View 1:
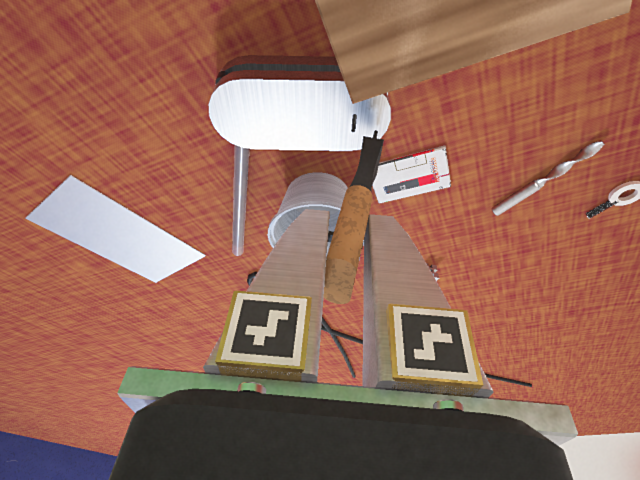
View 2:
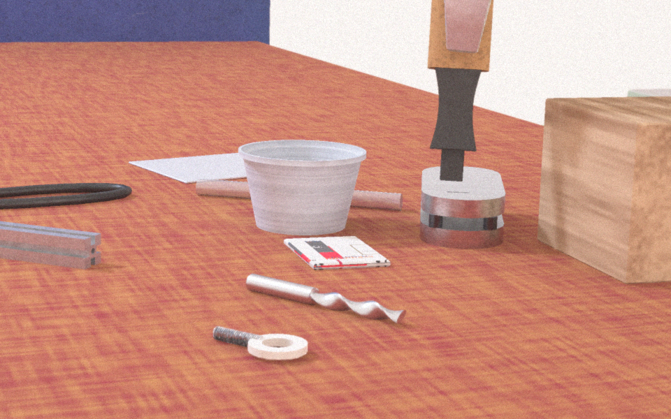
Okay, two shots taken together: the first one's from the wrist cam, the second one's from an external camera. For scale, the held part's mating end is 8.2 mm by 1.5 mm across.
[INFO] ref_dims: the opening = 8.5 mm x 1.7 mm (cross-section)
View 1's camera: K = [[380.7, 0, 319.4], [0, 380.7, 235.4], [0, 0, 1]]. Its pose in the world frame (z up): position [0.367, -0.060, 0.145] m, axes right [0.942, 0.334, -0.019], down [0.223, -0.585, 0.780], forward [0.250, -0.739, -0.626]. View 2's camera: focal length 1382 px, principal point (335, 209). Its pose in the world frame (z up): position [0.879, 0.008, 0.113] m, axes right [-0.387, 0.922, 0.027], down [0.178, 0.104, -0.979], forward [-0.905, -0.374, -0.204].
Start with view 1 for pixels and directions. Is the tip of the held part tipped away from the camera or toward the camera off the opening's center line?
away
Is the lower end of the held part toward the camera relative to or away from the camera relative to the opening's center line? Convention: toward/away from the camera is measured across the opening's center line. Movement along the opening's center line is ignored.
away
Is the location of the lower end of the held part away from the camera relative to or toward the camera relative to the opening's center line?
away
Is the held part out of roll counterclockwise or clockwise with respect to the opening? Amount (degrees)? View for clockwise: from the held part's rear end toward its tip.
clockwise, 1.5°
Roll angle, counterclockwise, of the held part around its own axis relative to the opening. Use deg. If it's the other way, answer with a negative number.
-1.5
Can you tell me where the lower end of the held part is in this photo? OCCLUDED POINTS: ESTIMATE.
(374, 138)
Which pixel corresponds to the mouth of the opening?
(354, 123)
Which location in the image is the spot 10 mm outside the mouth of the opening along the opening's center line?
(355, 139)
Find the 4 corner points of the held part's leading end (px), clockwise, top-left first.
(374, 130), (378, 130), (375, 147), (371, 146)
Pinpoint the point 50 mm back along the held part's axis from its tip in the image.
(350, 234)
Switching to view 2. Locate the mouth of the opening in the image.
(457, 192)
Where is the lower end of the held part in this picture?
(451, 180)
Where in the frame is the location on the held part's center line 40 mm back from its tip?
(458, 69)
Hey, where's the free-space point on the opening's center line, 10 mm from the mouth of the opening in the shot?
(459, 165)
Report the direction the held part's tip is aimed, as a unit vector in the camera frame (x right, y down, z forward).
[-0.06, 1.00, -0.02]
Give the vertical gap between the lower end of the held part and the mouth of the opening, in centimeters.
0.6 cm
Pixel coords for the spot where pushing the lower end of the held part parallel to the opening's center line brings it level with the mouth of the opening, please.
(450, 196)
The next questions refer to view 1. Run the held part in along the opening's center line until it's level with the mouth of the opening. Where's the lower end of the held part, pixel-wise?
(373, 130)
